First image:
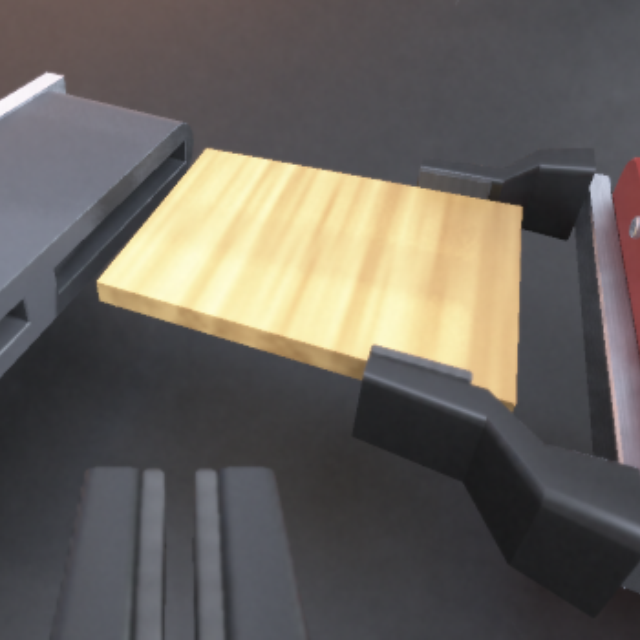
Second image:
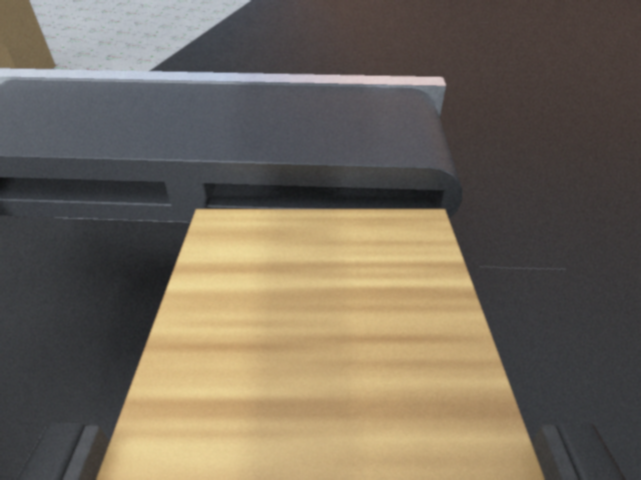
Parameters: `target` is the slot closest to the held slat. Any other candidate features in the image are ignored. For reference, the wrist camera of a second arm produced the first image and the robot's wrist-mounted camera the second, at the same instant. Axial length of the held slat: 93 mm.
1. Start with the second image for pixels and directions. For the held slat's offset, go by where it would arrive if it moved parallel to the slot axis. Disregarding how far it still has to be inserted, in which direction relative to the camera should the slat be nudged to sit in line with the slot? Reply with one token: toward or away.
away

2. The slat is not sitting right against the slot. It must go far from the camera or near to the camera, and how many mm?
Far from the camera, by 1 mm.

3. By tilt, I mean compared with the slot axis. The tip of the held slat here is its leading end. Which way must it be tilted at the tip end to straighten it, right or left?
right

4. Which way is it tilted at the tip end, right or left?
left

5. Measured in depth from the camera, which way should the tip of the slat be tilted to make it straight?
Toward the camera

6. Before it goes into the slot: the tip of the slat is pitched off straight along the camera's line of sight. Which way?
Away from the lens

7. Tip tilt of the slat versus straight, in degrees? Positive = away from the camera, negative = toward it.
+3°
